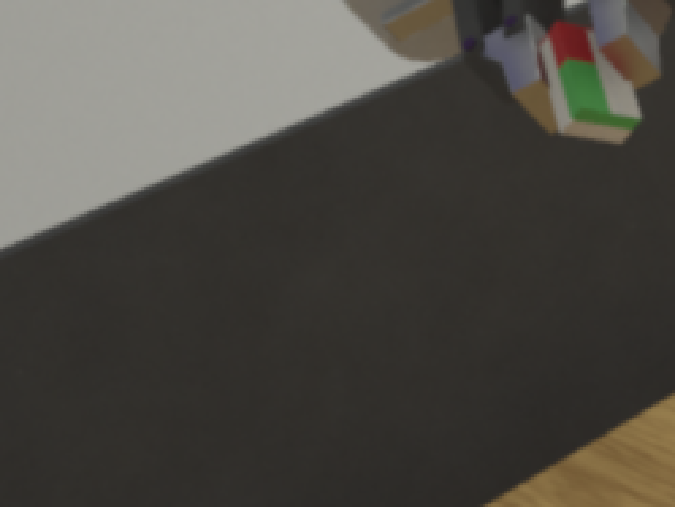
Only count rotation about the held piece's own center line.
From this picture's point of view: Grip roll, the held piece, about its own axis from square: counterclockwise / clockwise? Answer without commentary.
Counterclockwise
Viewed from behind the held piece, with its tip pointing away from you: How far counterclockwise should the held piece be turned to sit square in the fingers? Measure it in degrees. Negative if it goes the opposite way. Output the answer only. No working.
+31
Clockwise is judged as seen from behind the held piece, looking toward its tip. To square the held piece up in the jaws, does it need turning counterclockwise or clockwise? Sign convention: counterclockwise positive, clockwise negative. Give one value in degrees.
+31
